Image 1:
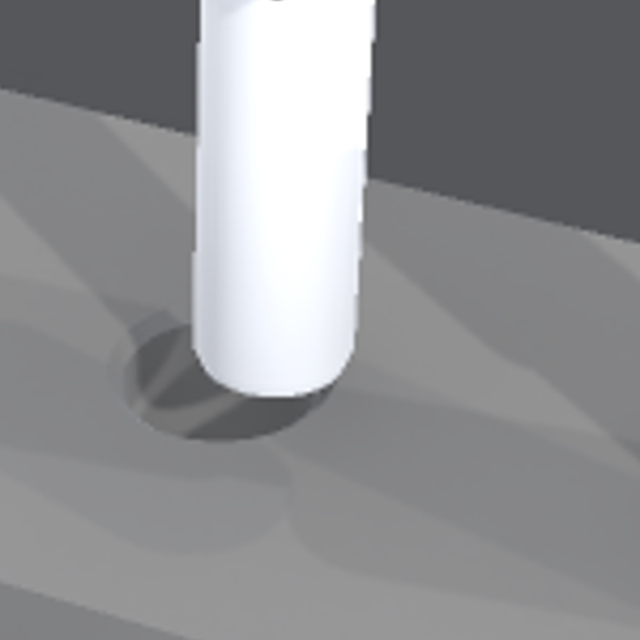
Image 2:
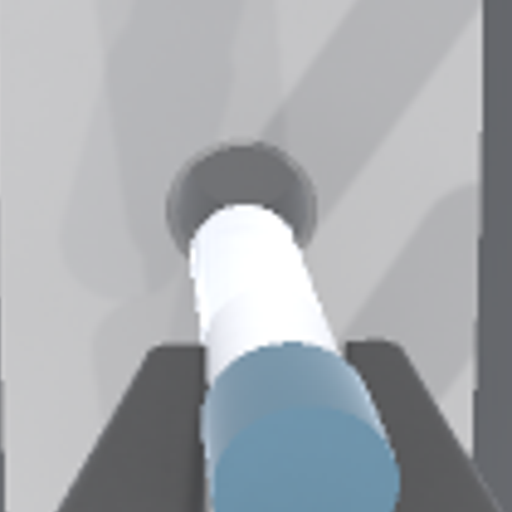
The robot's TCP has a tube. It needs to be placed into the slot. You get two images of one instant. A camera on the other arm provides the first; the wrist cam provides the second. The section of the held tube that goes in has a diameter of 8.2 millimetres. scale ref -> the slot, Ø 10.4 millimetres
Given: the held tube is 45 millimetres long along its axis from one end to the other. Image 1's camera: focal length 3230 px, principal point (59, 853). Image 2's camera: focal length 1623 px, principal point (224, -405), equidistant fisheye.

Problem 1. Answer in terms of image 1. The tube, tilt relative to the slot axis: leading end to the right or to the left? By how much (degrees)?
2° left
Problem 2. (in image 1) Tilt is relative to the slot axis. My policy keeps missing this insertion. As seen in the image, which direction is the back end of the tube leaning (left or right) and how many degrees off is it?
Right, 2 degrees
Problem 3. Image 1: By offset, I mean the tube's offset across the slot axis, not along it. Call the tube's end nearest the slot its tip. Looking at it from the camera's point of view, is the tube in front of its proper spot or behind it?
front
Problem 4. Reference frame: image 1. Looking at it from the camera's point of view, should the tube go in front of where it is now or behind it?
behind
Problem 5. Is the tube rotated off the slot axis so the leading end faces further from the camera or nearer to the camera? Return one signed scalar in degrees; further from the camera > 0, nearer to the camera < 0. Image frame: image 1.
-5
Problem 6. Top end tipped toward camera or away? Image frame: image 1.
away
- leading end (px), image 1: (273, 357)
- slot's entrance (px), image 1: (221, 368)
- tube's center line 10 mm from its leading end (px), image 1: (279, 183)
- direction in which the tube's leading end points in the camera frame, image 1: [0.01, 0.75, 0.66]
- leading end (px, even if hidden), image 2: (243, 251)
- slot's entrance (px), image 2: (241, 211)
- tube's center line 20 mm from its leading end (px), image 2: (265, 336)
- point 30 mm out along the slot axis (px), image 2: (233, 342)
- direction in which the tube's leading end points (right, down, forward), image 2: [-0.06, 0.11, 0.99]
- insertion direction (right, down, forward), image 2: [0.03, 0.10, 0.99]
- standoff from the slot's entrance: 1.5 mm
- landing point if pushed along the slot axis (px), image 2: (243, 245)
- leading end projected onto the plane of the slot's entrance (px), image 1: (272, 381)
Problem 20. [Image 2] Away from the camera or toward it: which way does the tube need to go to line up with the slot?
toward
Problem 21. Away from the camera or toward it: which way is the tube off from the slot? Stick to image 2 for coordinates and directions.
away
